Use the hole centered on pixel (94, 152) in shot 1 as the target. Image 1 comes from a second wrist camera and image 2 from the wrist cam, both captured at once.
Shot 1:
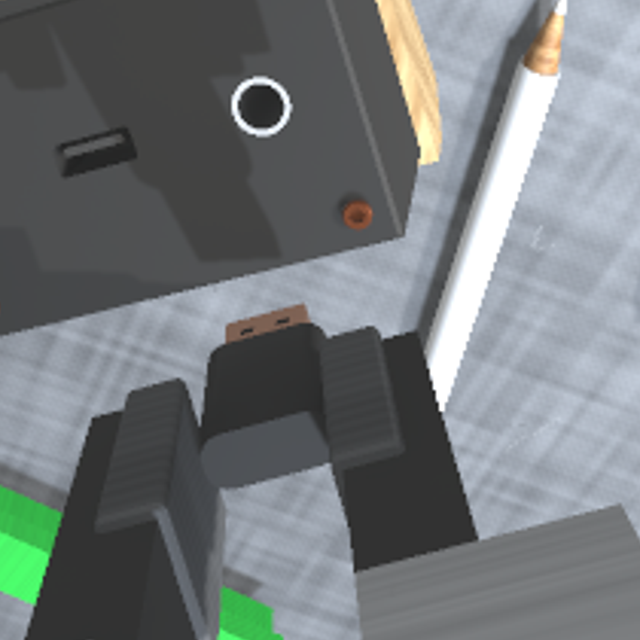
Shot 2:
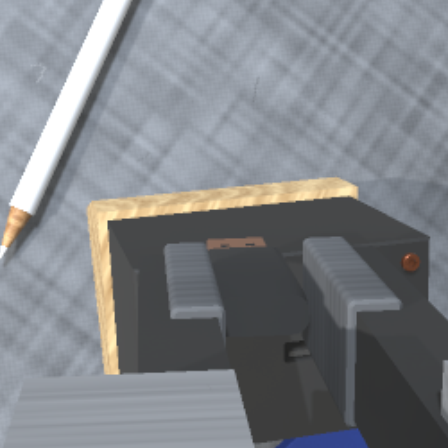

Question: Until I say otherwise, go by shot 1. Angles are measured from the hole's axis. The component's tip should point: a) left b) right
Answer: b
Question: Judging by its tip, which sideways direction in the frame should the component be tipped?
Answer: Right
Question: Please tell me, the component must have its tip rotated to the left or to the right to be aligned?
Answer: To the right.
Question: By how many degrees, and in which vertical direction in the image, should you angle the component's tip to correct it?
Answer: 3° up
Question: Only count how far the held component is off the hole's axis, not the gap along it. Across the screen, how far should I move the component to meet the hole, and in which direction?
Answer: 28 mm to the left
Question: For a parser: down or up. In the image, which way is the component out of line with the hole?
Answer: down
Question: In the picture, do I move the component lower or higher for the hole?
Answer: Move it higher in the picture.
